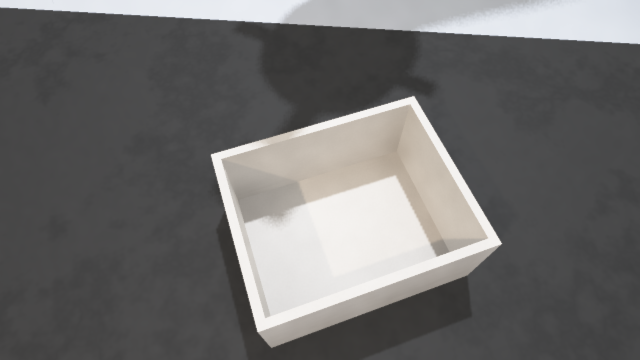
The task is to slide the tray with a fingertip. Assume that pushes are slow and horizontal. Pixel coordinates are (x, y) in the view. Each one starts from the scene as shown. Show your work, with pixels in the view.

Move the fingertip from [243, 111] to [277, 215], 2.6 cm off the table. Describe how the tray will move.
Center of mass: [344, 222]
Looking along the push, its line passes 3.1 cm right of the center of mass.
Pushing on the right turns it counterclockwise.
Answer: It slides, and turns counterclockwise by about 20° (seen from above).

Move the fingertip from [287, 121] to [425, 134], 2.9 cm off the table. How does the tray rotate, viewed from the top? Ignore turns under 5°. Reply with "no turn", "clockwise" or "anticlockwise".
Center of mass: [344, 222]
Looking along the push, its line passes 5.2 cm left of the center of mass.
Pushing on the left turns it clockwise.
Answer: clockwise

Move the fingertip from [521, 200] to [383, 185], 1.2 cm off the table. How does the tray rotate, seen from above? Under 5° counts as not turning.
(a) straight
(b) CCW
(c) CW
Center of mass: [344, 222]
Looking along the push, its line passes 2.7 cm right of the center of mass.
Pushing on the right turns it counterclockwise.
Answer: b

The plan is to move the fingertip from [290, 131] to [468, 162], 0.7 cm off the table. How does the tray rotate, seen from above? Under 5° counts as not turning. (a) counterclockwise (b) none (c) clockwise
Center of mass: [344, 222]
Looking along the push, its line passes 5.7 cm left of the center of mass.
Pushing on the left turns it clockwise.
Answer: c

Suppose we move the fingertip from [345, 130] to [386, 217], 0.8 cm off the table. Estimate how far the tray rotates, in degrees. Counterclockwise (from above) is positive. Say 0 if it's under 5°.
Center of mass: [344, 222]
Looking along the push, its line passes 2.4 cm left of the center of mass.
Pushing on the left turns it clockwise.
Answer: -34

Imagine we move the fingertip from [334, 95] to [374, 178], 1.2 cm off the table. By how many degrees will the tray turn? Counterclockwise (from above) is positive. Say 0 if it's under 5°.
Center of mass: [344, 222]
Looking along the push, its line passes 2.6 cm left of the center of mass.
Pushing on the left turns it clockwise.
Answer: -19
